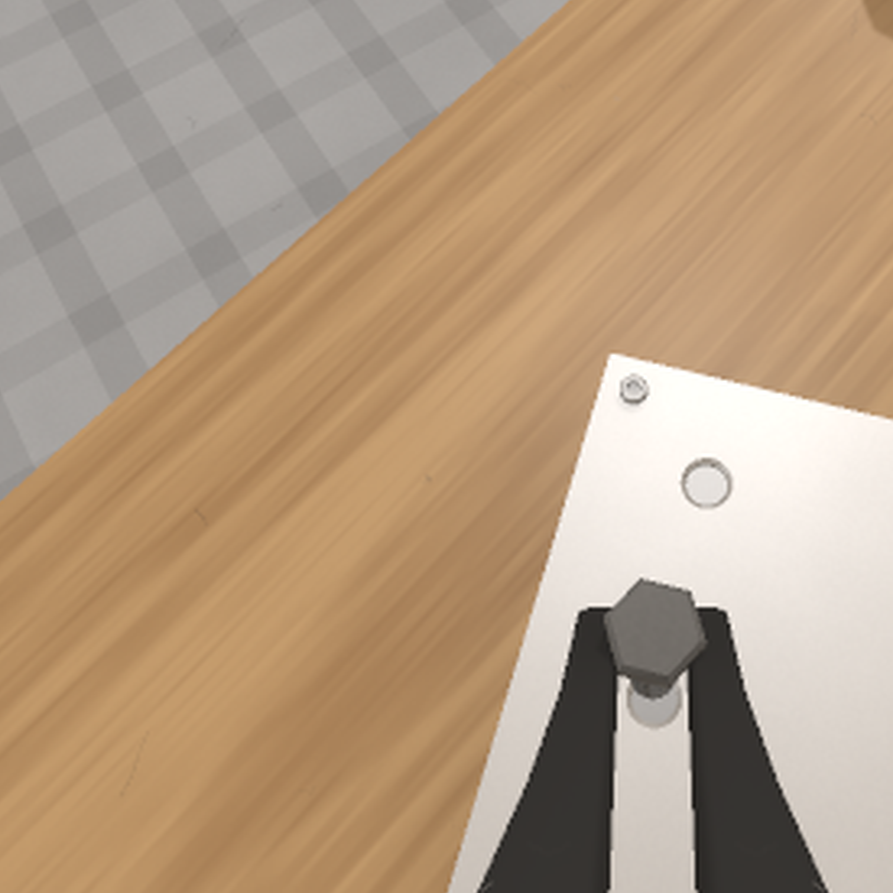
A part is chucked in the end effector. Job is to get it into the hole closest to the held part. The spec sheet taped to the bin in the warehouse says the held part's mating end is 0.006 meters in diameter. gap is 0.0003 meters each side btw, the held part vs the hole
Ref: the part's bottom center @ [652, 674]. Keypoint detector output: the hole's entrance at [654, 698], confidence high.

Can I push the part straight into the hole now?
Yes. It's lined up and straight, so push it straight in.
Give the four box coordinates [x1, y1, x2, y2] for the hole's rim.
[631, 674, 676, 722]
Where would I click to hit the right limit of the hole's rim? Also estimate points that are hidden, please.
[677, 697]
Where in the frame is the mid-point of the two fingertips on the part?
[652, 629]
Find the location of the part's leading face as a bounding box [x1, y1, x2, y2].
[630, 650, 675, 699]
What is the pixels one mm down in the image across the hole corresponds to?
7.5
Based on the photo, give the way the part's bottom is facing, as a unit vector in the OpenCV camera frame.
[-0.01, 0.48, 0.88]
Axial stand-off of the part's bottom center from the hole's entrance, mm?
Unclear when looking along the axis: about 13 to 32 mm. A look from the side would settle it.
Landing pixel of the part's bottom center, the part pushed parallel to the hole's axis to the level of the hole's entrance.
[655, 698]
